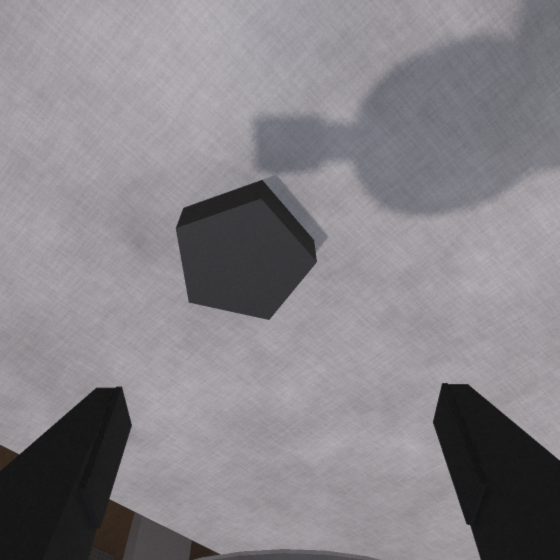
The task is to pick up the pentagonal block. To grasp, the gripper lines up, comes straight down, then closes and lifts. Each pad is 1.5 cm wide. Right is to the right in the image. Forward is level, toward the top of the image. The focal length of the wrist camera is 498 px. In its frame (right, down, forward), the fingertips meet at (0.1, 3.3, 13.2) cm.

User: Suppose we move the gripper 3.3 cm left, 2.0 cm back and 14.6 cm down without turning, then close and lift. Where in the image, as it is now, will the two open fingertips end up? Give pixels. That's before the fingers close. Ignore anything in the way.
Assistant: (141, 223) and (295, 222)

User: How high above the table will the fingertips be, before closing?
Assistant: -0.5 cm

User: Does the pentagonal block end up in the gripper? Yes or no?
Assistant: No
